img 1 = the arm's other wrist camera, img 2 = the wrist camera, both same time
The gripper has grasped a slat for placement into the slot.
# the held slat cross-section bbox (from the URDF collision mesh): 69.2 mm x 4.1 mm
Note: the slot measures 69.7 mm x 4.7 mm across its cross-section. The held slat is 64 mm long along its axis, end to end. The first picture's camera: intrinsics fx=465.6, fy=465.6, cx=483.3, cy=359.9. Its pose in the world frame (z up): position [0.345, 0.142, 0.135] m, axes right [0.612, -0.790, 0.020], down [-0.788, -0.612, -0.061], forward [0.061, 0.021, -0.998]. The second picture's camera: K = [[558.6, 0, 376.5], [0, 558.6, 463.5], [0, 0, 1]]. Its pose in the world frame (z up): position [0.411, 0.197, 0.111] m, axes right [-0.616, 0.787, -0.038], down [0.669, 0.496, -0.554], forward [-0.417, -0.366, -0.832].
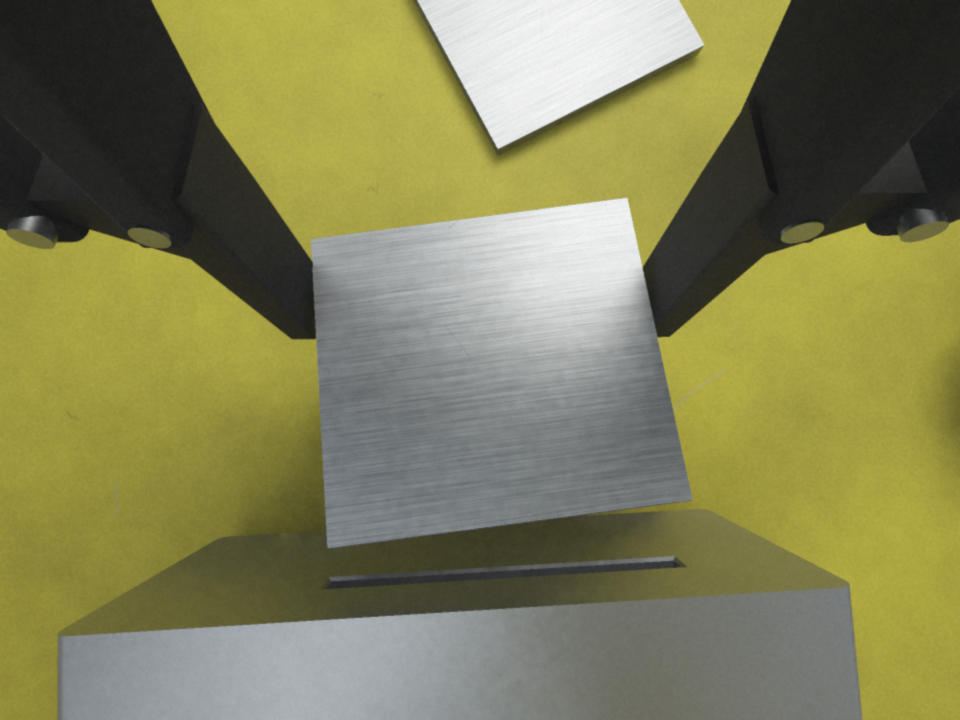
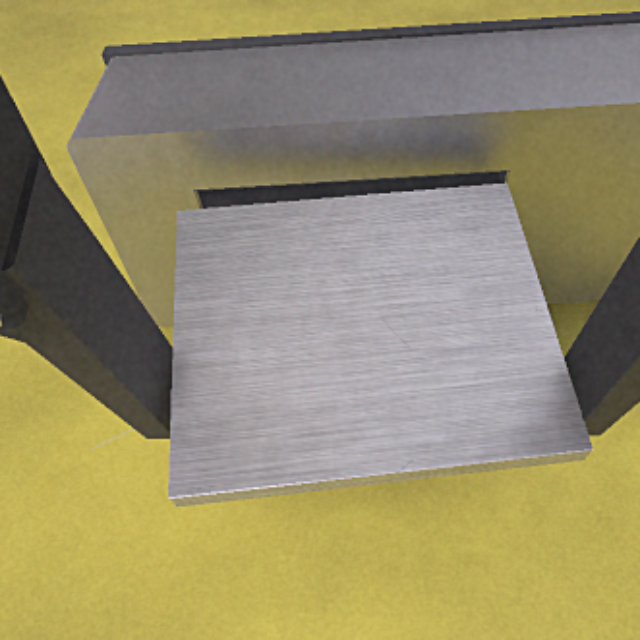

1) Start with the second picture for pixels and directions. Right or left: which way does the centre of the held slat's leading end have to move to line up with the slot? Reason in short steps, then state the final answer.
Leading end at (345, 204), slot at (352, 192)
Gap along the axis ≈ 10.4 mm
Pushed straight in, it lands at (344, 177)
Its miss has a component of 7.3 px left
Scale that way ≈ 4.45 px/mm
Offset = 7.3 / 4.45 = 1.6 mm
Final answer: right

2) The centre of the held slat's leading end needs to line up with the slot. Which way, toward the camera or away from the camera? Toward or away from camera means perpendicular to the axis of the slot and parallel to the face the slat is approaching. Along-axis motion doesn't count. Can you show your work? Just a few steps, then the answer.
The second picture: leading end at (345, 204), slot at (352, 192)
The first picture: leading end at (510, 523), slot at (504, 572)
Let g be the gap along the axis, d the offset away from the second picture's camera, and s the offset to the right in the second picture
s ≈ -1.6 mm
In the second picture it looks 2.2 mm out along the axis: 0.5 g + 0.86 d + 0.01 s = 2.2
In the first picture it looks 8.4 mm out along the axis: 0.93 g + 0.36 d = 8.4
Solving: g = 10.4 mm, d = -3.5 mm
Final answer: away

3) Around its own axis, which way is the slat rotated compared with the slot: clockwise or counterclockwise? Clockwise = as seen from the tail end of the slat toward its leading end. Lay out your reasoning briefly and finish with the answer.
Across its leading end, its midline runs from (180, 218) to (505, 190)
Matched to the slot, that would run from (182, 222) to (506, 186)
So it's rolled about 2° clockwise
Final answer: clockwise

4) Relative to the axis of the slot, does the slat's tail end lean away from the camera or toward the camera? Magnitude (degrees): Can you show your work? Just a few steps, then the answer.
Leading end at (345, 204)
50 mm back along its center line: (374, 406)
If it were straight, that would be at (350, 380)
The difference has a component of 30.2 px away from the camera
At about 3.91 px/mm, that's 30.2 / 3.91 = 7.7 mm
Its tail end leans asin(7.7 / 50) = 9° that way, so its leading end points toward the camera
Final answer: away, 9 degrees

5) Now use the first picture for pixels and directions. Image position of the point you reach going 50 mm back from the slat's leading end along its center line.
(477, 280)

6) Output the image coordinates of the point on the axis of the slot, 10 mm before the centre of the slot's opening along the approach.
(501, 520)

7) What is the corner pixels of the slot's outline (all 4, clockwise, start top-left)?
(330, 578), (673, 557), (683, 566), (323, 588)

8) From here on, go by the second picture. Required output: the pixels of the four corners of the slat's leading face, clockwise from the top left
(177, 210), (507, 182), (503, 198), (183, 226)

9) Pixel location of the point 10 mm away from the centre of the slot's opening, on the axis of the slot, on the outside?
(353, 218)

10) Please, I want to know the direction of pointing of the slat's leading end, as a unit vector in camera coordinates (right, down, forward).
[-0.13, -0.90, 0.42]

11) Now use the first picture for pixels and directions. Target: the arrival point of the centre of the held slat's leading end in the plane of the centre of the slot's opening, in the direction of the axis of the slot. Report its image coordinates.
(513, 579)

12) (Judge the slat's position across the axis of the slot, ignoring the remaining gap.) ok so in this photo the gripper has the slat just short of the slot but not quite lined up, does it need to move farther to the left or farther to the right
farther to the left
